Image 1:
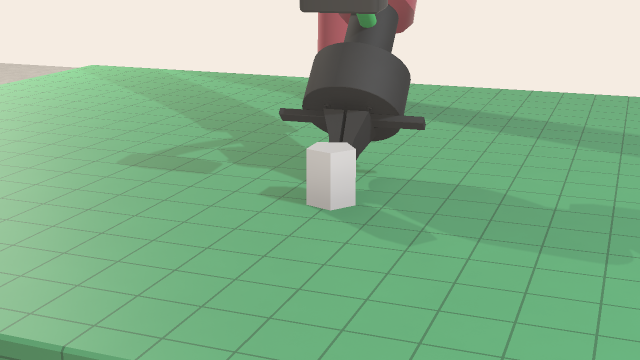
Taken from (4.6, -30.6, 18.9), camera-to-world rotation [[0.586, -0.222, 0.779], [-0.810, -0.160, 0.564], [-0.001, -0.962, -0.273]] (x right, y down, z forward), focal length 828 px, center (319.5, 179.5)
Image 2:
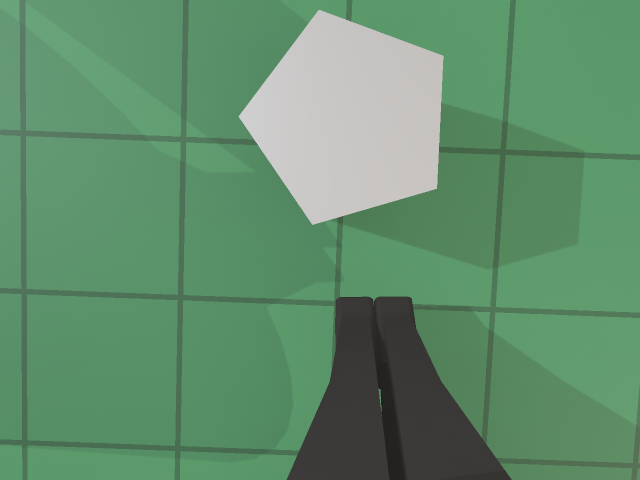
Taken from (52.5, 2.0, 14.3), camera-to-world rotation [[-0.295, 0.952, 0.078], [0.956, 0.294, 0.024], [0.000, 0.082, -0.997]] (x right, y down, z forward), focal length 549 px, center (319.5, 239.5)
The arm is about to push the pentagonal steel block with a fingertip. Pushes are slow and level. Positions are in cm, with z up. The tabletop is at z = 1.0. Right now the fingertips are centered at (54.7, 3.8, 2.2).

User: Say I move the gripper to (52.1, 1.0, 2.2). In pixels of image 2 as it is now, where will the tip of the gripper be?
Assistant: (283, 161)

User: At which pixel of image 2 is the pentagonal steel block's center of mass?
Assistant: (344, 133)

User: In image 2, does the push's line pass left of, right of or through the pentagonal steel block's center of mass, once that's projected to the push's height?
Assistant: Left of it

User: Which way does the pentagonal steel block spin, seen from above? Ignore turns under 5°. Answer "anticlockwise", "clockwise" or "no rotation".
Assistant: clockwise
